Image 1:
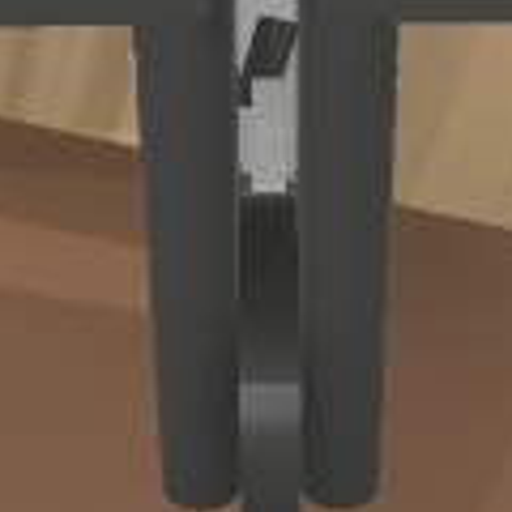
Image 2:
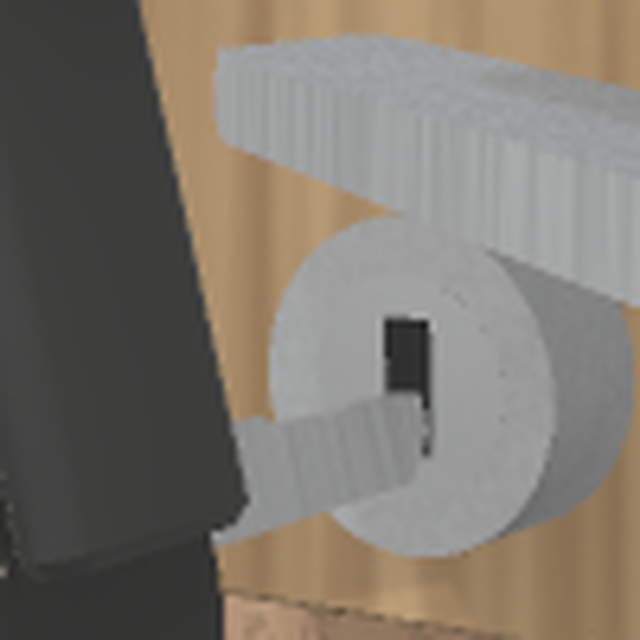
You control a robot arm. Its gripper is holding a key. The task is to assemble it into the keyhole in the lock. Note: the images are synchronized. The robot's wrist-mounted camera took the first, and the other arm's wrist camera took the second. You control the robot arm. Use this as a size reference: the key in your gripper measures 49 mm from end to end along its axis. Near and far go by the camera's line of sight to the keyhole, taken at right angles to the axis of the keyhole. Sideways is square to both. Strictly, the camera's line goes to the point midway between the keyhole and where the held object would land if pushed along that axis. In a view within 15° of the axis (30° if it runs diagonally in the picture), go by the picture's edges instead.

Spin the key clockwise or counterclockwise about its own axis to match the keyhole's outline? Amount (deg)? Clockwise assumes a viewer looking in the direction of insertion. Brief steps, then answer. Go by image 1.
Across its tip, its midline runs from [252, 91] to [284, 90]
Matched to the keyhole, that would run from [252, 87] to [284, 94]
So it's rolled about 16° counterclockwise
Answer: clockwise, 16°
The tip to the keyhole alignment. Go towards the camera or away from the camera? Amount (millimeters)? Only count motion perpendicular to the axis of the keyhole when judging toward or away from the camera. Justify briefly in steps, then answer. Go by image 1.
Image 1: tip at [268, 91], keyhole at [265, 64]
Image 2: tip at [407, 416], keyhole at [408, 386]
Let g be the gap along the axis, d the offset away from image 1's camera, and s the offset to the right in image 1
s ≈ 0.2 mm
In image 1 it looks 2.0 mm out along the axis: 0.54 g + 0.84 d = 2.0
In image 2 it looks 1.7 mm across the axis (down is positive): 1.0 d + 0.07 s = 1.7
Solving: g = 1.1 mm, d = 1.7 mm
Answer: towards, 1.7 mm
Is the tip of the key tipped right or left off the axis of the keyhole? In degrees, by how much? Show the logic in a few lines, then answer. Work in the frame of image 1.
Tip at [268, 91]
30 mm back along its center line: [270, 348]
If it were straight, that would be at [270, 348]
The difference has a component of 0.4 px left
At about 15.3 px/mm, that's 0.4 / 15.3 = 0.0 mm
Its rear end leans asin(0.0 / 30) = 0° that way
Answer: 0°
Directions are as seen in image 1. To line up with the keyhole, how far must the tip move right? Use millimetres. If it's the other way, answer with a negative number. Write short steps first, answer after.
Tip at [268, 91], keyhole at [265, 64]
Gap along the axis ≈ 1.1 mm
Pushed straight in, it lands at [268, 83]
Its miss has a component of 2.6 px right
Scale that way ≈ 13.15 px/mm
Offset = 2.6 / 13.15 = 0.2 mm
Answer: -0.2
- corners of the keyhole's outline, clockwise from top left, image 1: [258, 13], [301, 23], [272, 112], [231, 103]
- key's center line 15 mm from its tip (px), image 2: [271, 457]
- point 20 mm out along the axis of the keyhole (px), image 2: [224, 440]
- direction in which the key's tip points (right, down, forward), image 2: [0.57, 0.05, 0.82]
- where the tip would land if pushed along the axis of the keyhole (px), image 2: [417, 413]
